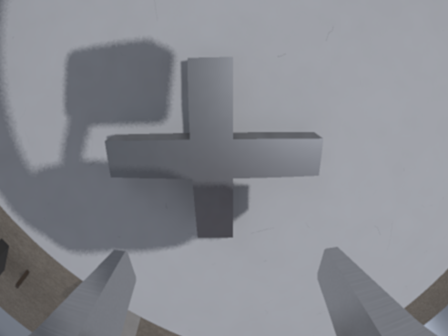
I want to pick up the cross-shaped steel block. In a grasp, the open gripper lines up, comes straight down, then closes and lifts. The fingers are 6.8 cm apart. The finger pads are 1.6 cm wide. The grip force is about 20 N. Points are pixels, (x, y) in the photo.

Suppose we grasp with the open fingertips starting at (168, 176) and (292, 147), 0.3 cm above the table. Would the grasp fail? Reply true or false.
true
